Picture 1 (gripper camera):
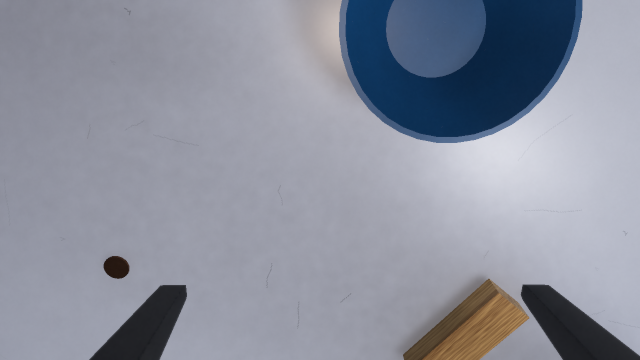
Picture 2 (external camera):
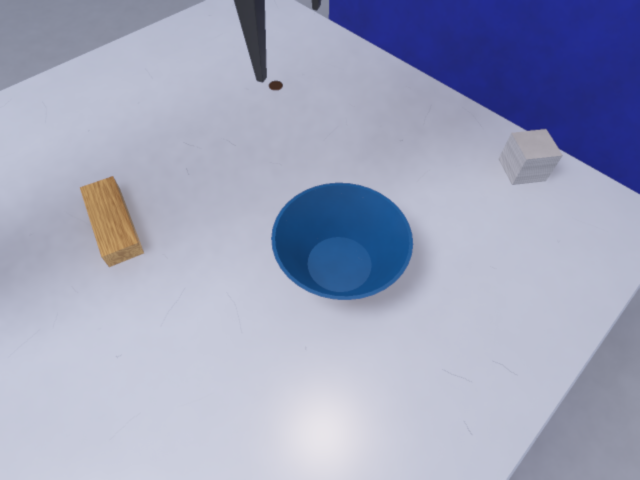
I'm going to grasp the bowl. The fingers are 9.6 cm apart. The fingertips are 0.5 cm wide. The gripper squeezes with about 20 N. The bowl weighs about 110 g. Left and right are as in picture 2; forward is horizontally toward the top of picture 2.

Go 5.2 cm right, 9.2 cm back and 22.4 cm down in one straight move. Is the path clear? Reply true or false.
false
